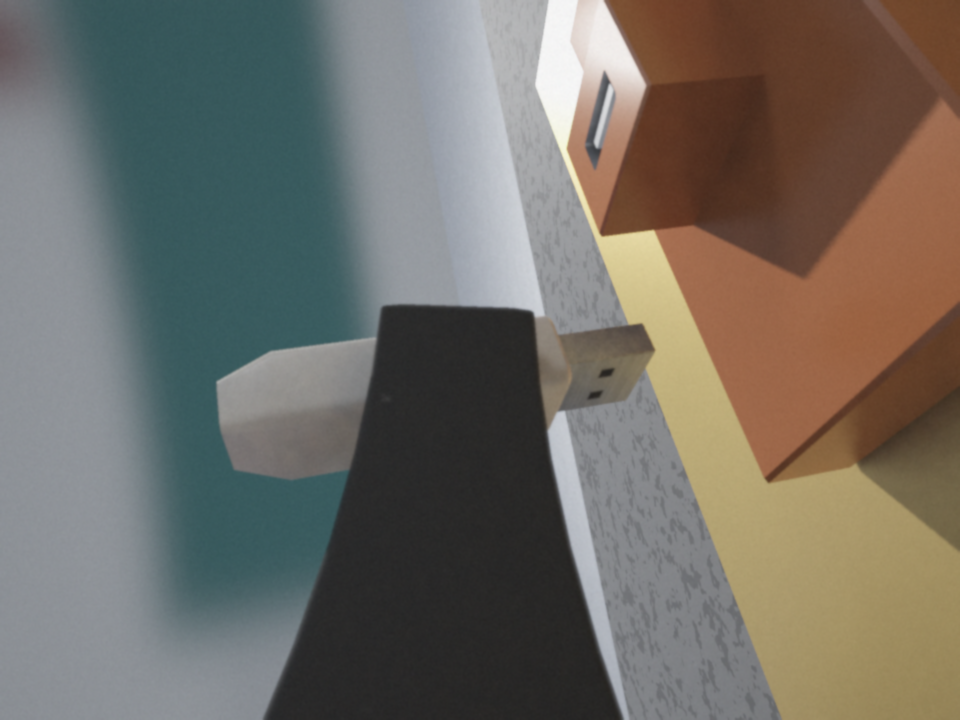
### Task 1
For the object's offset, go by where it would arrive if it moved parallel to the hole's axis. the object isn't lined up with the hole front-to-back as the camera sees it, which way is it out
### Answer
forward, toward the camera

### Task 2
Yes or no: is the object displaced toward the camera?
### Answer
Yes

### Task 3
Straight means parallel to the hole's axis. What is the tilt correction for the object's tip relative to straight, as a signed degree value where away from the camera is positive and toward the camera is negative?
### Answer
-5°

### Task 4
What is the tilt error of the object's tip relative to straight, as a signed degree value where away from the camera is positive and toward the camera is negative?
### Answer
+5°

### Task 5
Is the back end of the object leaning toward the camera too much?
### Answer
Yes

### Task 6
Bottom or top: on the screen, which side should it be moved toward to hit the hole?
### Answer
top

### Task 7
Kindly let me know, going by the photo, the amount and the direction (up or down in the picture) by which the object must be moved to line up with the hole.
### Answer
Up, 31 mm

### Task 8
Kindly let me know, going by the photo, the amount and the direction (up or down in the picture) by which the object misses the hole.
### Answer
Down, 31 mm
